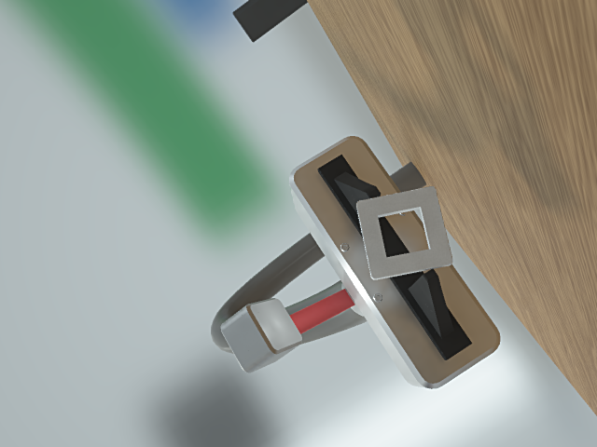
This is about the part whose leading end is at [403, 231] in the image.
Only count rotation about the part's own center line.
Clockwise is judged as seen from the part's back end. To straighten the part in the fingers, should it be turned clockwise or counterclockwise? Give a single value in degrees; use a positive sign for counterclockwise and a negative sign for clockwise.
-21.8
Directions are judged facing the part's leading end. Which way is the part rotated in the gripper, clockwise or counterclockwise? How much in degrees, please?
clockwise, 21.8°
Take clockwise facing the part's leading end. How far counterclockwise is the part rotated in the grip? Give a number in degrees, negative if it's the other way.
-21.8
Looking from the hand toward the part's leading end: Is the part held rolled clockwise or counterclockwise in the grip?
counterclockwise
